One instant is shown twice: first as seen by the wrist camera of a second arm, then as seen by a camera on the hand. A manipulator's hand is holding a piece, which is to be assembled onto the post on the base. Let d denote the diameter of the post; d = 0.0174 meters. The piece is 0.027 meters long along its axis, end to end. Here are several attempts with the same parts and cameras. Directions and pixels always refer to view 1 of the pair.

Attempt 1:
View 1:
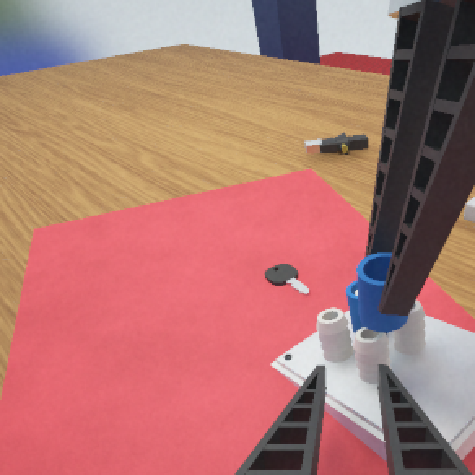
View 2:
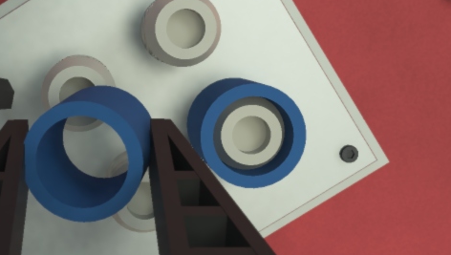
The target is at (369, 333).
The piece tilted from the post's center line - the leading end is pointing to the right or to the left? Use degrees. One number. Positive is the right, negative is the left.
-4.9
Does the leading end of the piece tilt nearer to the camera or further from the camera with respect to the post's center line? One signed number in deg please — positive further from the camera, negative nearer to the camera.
8.8
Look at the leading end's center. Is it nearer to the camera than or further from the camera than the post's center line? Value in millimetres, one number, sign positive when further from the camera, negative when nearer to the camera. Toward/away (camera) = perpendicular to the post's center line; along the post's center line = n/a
6.9

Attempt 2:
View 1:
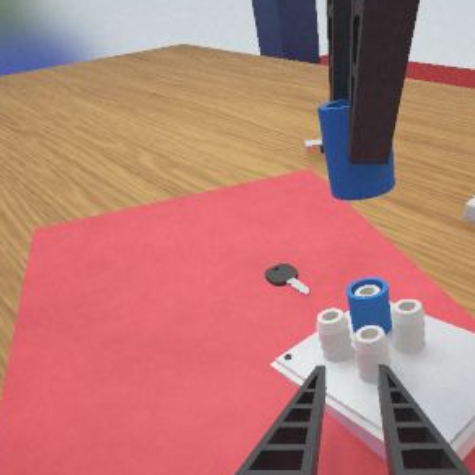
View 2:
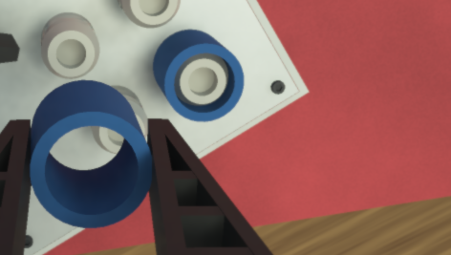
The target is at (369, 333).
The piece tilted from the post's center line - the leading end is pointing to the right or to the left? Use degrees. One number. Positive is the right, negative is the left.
-0.6
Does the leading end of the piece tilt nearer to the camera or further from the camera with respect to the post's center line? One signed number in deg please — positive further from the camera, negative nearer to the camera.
-0.1
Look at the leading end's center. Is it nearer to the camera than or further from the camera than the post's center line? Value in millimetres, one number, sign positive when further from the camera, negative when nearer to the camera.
1.4

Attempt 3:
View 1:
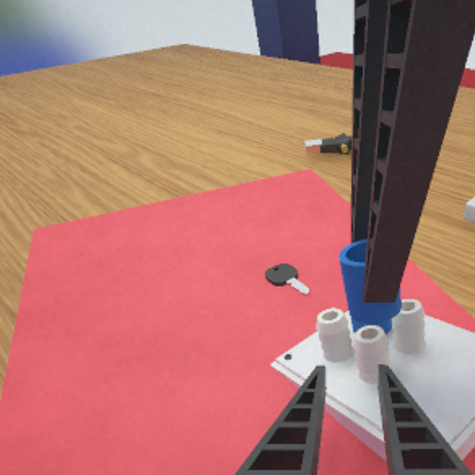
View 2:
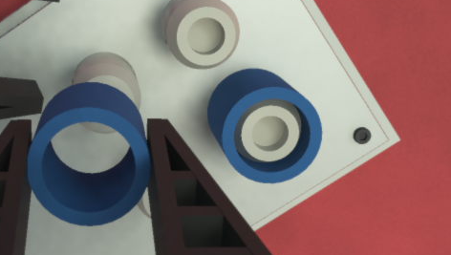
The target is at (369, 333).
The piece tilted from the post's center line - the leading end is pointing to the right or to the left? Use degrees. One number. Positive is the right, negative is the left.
-0.1
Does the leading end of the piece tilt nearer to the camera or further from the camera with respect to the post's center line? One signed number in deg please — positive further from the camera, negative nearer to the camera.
1.0
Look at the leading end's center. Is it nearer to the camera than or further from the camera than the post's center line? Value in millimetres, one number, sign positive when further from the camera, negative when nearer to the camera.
-2.9

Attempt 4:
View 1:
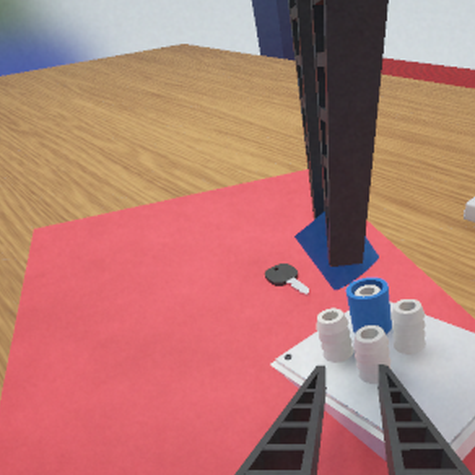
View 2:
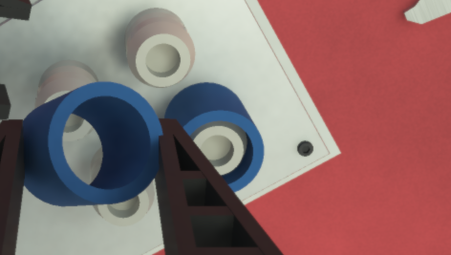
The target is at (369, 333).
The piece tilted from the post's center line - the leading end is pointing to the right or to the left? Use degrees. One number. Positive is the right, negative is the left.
26.6
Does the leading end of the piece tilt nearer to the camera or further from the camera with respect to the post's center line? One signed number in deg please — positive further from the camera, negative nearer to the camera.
-16.6
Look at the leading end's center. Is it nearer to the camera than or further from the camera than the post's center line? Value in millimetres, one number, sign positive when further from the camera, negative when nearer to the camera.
-0.2

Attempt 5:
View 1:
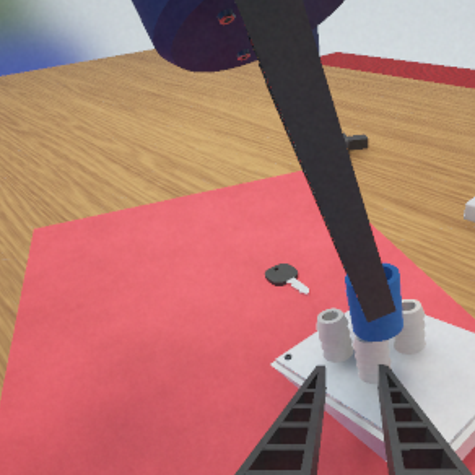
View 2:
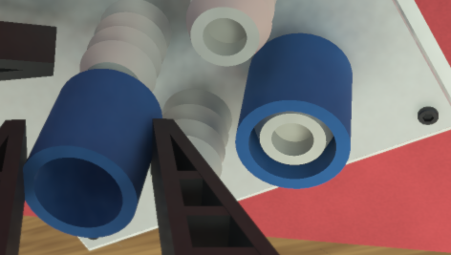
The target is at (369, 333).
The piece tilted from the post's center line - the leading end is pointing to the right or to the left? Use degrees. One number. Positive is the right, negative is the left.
0.0
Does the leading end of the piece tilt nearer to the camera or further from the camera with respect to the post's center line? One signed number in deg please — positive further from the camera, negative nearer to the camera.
0.0
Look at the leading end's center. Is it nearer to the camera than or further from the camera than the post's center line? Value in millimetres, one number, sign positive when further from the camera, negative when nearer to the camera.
0.8
